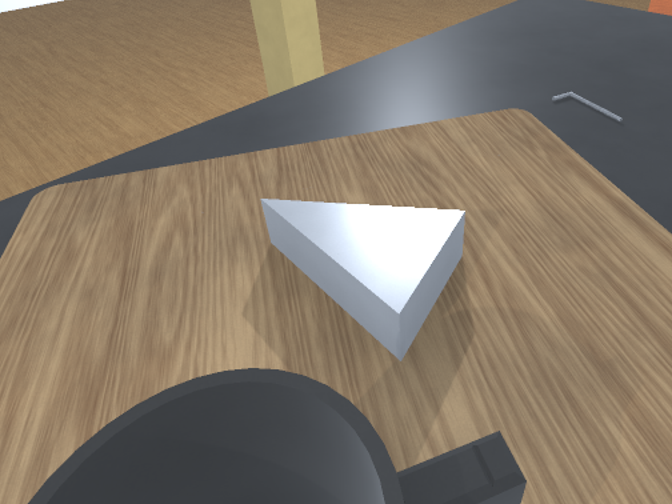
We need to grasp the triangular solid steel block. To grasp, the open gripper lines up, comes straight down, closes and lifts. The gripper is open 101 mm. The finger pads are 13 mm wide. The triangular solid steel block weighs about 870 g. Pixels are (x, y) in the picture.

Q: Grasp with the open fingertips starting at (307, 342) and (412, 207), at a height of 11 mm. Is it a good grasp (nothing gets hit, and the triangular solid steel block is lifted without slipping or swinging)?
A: Yes
